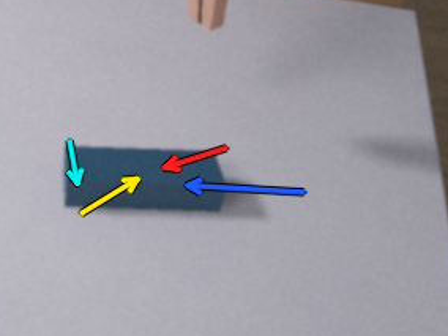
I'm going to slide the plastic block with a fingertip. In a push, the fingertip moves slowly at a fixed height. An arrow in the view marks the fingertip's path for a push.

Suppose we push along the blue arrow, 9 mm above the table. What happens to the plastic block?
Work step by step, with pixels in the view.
The push goes from (303, 192) to (187, 185).
In the view, it goes mostly left.
The center of mass is at (140, 178).
The push's line passes through the center of mass.
Pushing left, through the center of mass, slides it with almost no turn.
Answer: It slides along with almost no turn.
